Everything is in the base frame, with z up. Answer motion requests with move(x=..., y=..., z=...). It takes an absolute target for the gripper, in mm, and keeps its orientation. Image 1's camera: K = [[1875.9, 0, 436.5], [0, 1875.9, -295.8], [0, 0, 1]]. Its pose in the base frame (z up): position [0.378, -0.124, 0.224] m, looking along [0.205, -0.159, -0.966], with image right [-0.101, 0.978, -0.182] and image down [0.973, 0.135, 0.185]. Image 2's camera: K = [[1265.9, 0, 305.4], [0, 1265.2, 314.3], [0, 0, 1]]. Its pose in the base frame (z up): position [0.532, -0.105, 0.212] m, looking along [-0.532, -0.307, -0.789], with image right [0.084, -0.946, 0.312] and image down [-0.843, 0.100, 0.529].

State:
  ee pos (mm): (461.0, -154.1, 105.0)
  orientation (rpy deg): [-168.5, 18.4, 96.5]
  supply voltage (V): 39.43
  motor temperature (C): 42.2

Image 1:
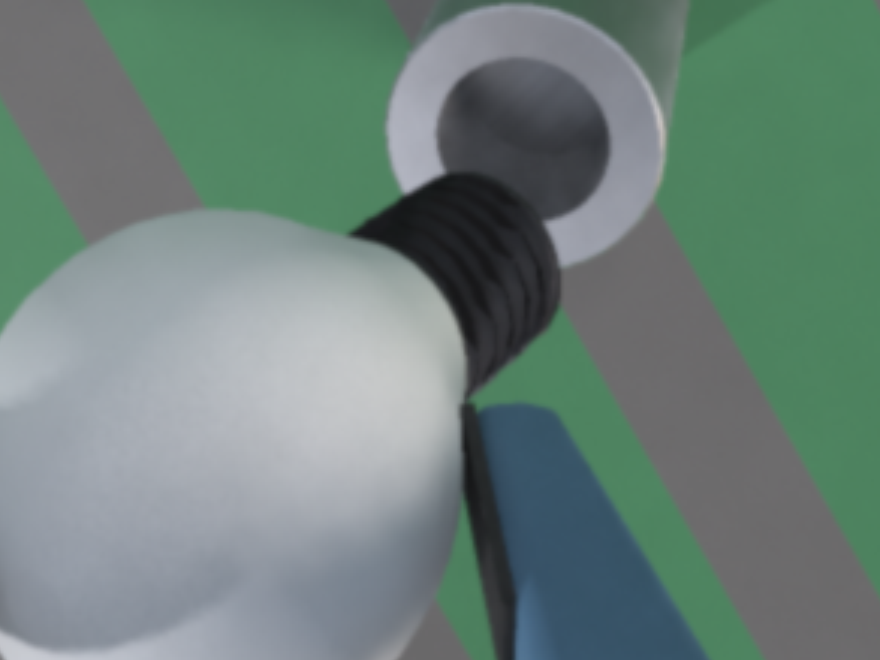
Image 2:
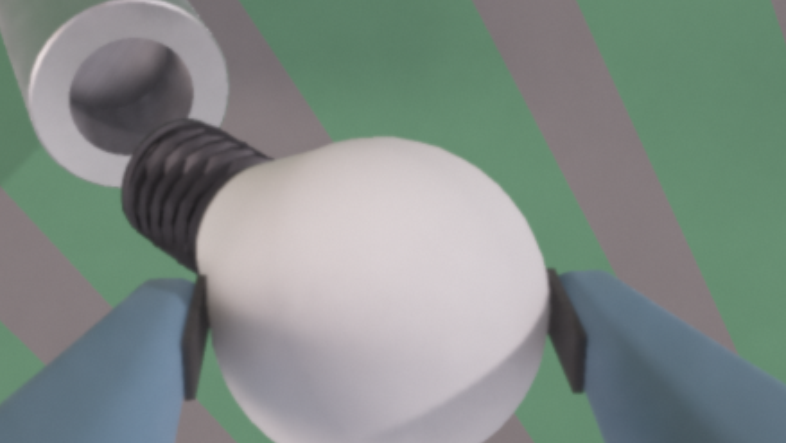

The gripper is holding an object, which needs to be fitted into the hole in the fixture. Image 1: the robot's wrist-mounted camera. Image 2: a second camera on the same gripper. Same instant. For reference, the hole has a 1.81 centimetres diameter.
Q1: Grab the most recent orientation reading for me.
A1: [-168.5, 18.4, 96.5]

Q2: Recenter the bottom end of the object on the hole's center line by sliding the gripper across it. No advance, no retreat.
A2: move(x=461.1, y=-154.1, z=105.0)

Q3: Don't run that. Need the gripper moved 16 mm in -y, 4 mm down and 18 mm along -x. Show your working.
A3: Now at (461.0, -154.1, 105.0)
Move by (-18.0, -16.0, -4.0)
x: 461.0 - 18.0 = 443.0
y: -154.1 - 16.0 = -170.1
z: 105.0 - 4.0 = 101.0
Final answer: move(x=443.0, y=-170.1, z=101.0)
